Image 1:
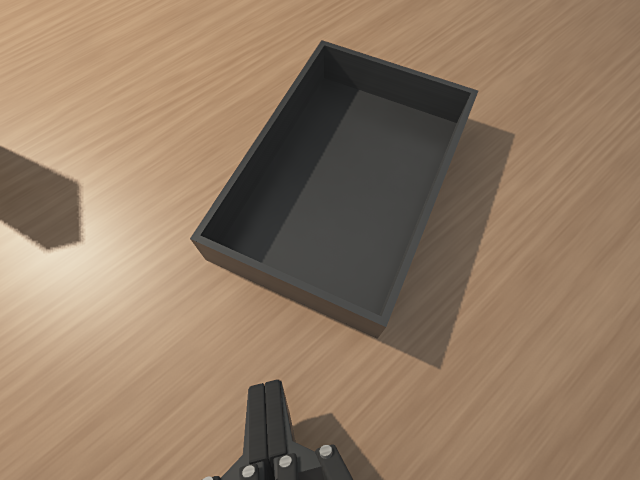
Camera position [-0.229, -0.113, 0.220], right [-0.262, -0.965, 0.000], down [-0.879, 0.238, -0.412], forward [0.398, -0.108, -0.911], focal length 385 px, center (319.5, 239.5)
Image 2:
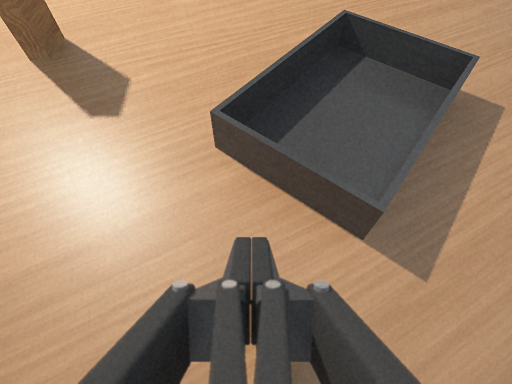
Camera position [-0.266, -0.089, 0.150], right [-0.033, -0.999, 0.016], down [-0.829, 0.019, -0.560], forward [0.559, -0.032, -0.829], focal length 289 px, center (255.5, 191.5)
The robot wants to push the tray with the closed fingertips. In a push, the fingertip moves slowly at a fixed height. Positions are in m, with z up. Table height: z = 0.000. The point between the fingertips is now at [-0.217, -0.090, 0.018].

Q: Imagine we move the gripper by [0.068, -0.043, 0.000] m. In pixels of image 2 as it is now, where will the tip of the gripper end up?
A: [318, 152]

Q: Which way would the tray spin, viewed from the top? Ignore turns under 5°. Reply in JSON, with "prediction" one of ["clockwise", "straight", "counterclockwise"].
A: {"prediction": "straight"}
